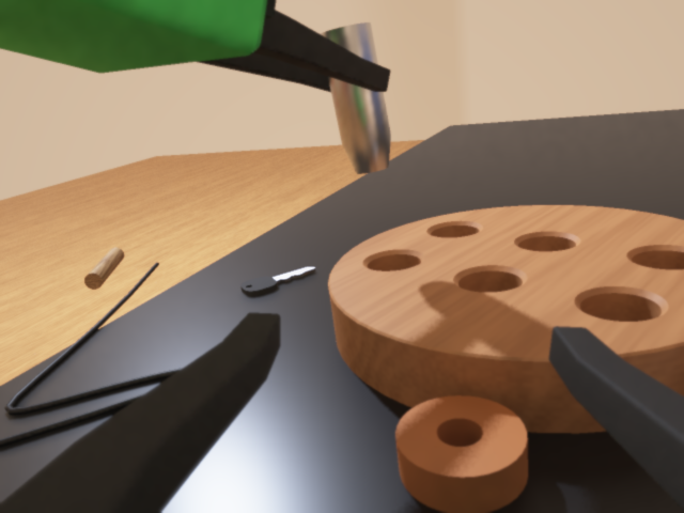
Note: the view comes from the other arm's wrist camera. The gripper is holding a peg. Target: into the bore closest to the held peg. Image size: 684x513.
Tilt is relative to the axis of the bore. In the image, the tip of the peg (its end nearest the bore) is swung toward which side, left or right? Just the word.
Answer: right
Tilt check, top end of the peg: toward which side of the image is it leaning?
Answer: Left
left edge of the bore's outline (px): [366, 262]
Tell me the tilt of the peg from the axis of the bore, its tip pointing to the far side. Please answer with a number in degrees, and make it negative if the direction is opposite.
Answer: -3
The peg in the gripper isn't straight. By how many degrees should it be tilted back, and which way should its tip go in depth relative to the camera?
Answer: 3°, tip away from the camera
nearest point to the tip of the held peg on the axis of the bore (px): [384, 169]
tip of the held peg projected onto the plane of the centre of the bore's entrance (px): [382, 258]
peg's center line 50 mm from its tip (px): [351, 60]
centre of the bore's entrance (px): [393, 259]
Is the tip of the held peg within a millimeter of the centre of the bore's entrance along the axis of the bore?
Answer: no
